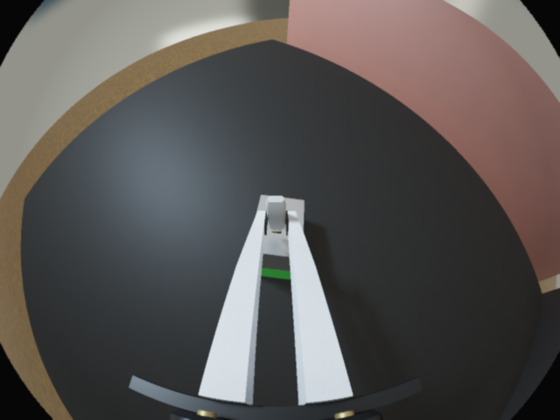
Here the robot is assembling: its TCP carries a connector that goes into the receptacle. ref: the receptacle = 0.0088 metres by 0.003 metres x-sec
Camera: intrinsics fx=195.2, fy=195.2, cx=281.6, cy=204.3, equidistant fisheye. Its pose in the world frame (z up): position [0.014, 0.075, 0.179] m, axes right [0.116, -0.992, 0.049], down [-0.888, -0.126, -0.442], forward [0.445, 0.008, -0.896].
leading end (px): [277, 230]
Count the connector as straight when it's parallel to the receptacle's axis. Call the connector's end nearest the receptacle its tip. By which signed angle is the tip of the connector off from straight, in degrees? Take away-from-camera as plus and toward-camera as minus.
+11°
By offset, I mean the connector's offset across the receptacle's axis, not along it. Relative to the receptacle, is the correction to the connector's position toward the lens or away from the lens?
Away from the lens
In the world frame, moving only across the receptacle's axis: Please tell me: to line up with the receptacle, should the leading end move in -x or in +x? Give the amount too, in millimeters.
+x, 4.1 mm
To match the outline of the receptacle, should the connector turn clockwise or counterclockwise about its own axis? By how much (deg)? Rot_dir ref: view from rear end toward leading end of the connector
Hard to tell from this view: probably between 28° clockwise and 1° counterclockwise. A closer look or another angle would help.
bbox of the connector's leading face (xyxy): [272, 228, 282, 231]
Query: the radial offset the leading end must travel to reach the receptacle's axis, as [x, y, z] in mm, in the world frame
[4.1, 0.4, -1.2]
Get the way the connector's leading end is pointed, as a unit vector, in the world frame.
[-0.07, -0.06, -1.00]
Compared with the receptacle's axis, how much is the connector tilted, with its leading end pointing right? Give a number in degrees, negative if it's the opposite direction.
+4
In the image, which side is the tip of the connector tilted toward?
Right
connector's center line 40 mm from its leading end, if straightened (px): [281, 195]
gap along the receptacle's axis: 8.9 mm
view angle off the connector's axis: 23°
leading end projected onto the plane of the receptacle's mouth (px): [276, 236]
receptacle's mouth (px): [276, 231]
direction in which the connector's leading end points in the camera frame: [0.00, 0.51, 0.86]
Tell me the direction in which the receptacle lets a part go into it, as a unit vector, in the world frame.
[-0.27, 0.00, -0.96]
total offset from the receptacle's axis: 4.3 mm
